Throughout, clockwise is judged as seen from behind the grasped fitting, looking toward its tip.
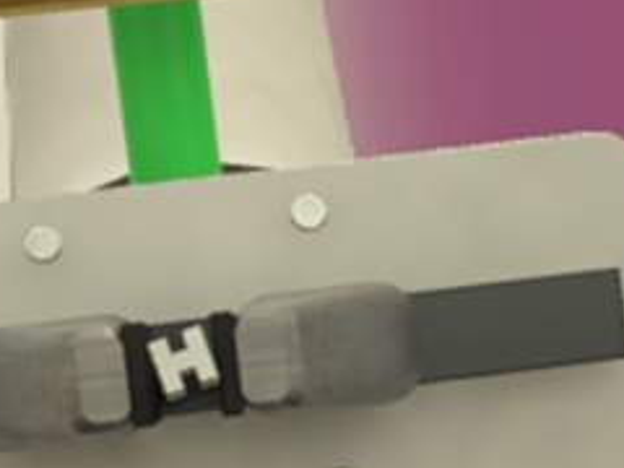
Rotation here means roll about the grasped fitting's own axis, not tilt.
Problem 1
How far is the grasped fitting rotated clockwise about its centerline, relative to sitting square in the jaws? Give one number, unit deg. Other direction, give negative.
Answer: 13
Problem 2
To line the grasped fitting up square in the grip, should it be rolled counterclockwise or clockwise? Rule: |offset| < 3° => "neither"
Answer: counterclockwise
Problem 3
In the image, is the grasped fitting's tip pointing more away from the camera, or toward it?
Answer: toward
